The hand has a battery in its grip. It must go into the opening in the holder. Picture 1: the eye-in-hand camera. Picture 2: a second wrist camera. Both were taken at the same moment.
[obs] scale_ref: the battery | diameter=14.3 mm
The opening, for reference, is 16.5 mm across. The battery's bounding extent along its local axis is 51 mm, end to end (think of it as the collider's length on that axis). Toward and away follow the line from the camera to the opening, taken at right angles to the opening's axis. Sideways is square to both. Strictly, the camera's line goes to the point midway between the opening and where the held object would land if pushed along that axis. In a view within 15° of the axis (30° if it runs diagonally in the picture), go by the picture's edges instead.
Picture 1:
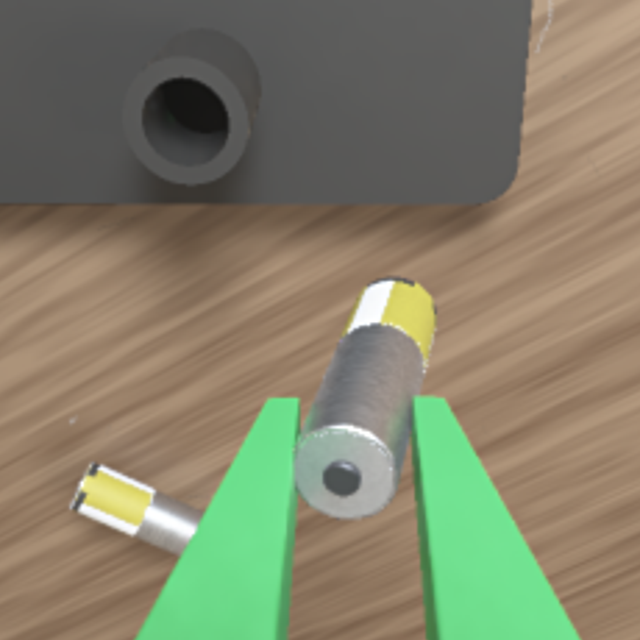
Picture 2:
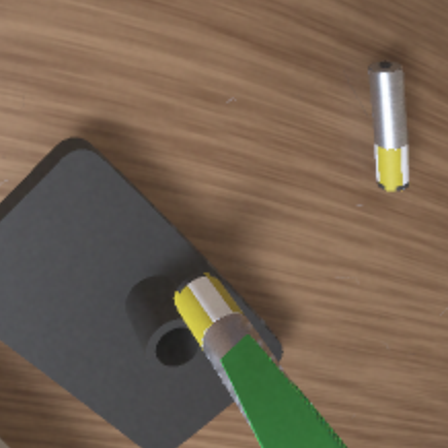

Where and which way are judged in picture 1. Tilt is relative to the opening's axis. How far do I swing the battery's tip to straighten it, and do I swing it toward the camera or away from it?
2°, away from the camera

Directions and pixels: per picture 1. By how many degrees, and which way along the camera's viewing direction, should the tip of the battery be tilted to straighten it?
2° away from the camera

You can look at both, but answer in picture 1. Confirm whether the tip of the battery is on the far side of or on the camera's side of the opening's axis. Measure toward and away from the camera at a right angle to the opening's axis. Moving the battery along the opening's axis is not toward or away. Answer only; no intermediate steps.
far side

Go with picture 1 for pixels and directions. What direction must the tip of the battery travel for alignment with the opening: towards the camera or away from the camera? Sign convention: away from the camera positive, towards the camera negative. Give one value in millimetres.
-14.7

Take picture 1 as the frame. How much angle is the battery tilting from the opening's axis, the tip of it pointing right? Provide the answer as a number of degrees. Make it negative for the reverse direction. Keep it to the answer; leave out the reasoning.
+9

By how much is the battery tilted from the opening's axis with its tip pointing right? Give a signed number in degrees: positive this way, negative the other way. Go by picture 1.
+9
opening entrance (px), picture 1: [185, 122]
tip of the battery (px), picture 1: [395, 315]
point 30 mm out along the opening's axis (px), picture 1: [159, 168]
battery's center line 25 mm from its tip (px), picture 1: [372, 384]
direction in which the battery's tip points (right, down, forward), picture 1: [0.16, -0.52, 0.84]
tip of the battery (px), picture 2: [196, 292]
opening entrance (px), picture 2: [177, 347]
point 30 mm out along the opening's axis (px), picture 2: [204, 400]
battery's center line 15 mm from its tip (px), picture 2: [220, 326]
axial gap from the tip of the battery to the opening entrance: 36.4 mm
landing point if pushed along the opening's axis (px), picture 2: [159, 235]
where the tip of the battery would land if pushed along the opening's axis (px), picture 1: [388, 240]
